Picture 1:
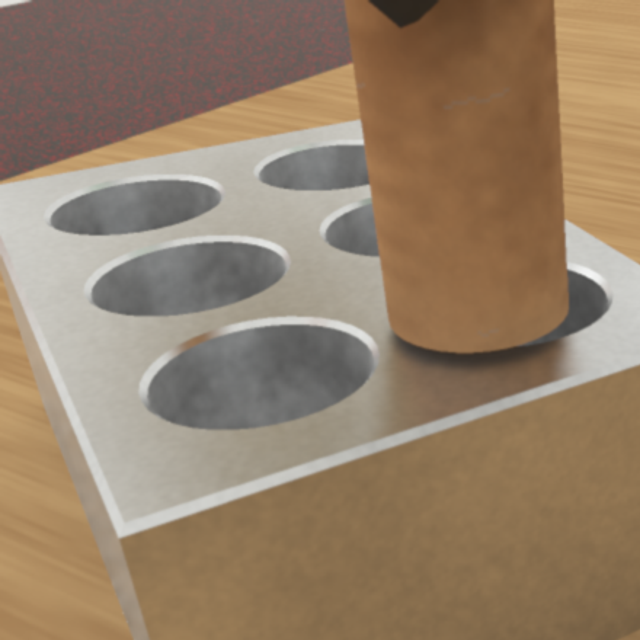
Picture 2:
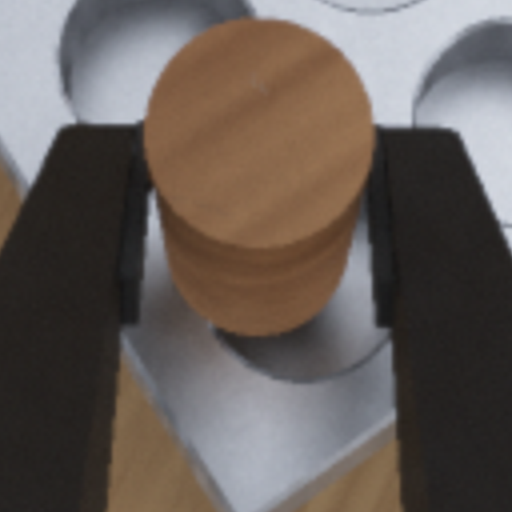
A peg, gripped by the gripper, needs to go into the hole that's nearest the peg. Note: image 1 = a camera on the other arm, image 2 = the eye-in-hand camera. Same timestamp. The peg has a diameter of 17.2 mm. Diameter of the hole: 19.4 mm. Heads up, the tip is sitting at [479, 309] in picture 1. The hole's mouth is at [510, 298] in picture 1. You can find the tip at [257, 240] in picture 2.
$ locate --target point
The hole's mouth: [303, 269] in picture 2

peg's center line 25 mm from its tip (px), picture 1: [455, 46]
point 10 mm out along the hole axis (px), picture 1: [503, 204]
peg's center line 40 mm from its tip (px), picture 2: [259, 150]
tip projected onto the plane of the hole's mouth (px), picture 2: [257, 242]
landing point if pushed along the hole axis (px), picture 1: [480, 317]

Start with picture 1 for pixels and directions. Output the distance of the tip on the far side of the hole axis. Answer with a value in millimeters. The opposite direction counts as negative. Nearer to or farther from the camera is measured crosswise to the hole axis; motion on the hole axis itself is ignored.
-3.8

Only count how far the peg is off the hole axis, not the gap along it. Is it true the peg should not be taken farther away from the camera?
No

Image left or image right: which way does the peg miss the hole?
Image left

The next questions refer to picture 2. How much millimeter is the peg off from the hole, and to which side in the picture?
4.3 mm to the left

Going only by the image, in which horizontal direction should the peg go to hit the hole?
Rightward

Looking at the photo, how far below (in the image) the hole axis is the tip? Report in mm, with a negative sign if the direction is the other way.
-2.5

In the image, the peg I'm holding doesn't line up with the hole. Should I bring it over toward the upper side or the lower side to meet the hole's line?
lower
